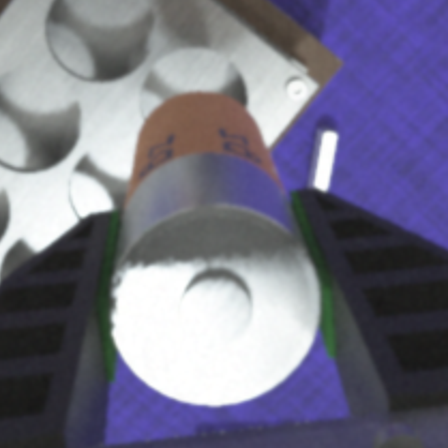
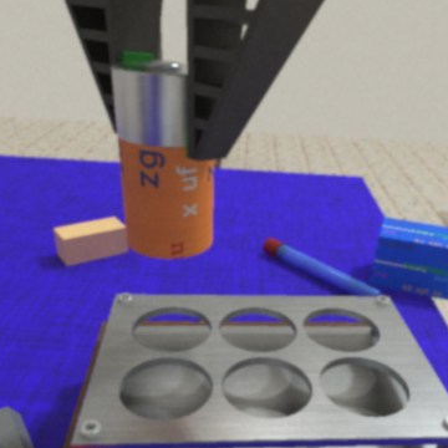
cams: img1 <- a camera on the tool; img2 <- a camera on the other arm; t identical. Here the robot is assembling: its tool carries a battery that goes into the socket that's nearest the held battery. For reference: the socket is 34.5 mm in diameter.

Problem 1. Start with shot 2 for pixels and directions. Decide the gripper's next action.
It's lined up and straight, so push it straight in.
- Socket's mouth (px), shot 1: (194,101)
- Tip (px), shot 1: (200,153)
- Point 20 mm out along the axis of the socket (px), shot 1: (196,122)
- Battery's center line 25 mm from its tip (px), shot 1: (204,199)
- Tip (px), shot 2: (170,240)
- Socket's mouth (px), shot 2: (172,328)
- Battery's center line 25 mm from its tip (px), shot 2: (168,177)
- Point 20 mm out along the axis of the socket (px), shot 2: (170,288)
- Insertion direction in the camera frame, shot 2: [-0.05, 0.84, 0.54]
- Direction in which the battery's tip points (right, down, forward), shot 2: [-0.06, 0.84, 0.54]
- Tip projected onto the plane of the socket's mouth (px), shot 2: (173,327)
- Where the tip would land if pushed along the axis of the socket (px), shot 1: (194,103)
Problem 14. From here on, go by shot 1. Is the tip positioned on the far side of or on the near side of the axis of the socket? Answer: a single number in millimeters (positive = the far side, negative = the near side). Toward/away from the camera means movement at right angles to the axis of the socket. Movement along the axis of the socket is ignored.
0.6
